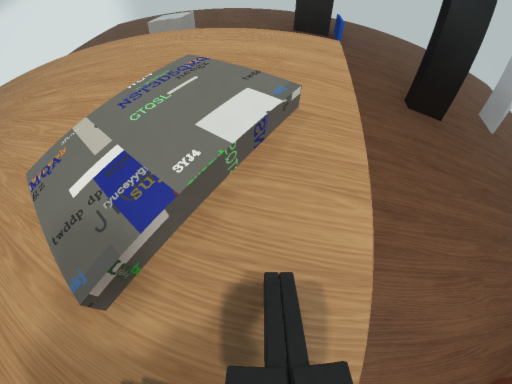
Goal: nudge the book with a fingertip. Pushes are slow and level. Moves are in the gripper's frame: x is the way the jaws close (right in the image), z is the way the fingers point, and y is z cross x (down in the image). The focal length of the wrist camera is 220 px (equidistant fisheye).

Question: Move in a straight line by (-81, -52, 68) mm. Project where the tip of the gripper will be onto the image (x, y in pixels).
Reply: (159, 143)

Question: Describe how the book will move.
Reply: It slides along with almost no turn.

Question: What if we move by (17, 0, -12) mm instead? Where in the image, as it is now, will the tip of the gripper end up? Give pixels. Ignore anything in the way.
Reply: (320, 295)

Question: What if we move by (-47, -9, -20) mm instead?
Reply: (160, 287)

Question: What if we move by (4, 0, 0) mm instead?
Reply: (287, 278)
